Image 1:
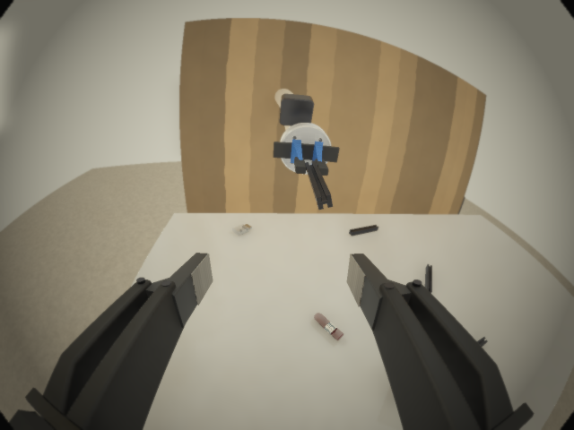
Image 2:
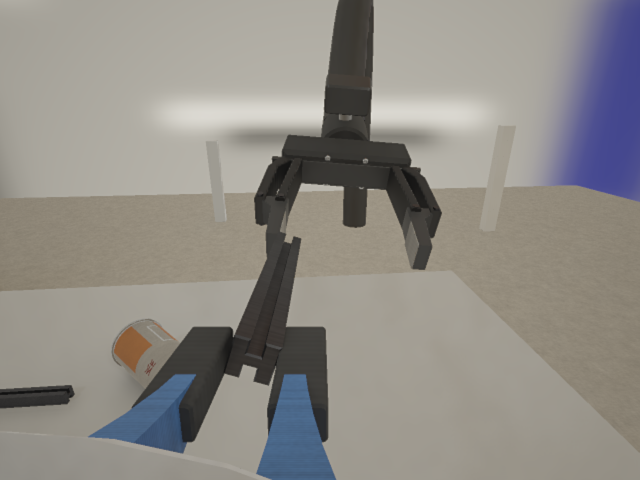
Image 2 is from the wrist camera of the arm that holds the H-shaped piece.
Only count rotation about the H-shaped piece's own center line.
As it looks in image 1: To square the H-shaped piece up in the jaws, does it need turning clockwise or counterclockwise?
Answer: clockwise
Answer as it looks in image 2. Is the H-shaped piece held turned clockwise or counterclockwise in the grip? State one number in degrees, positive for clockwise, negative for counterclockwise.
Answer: +19
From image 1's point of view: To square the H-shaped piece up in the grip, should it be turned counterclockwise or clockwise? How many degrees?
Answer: clockwise, 19°
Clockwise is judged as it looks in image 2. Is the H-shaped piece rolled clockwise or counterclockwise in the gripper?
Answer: clockwise
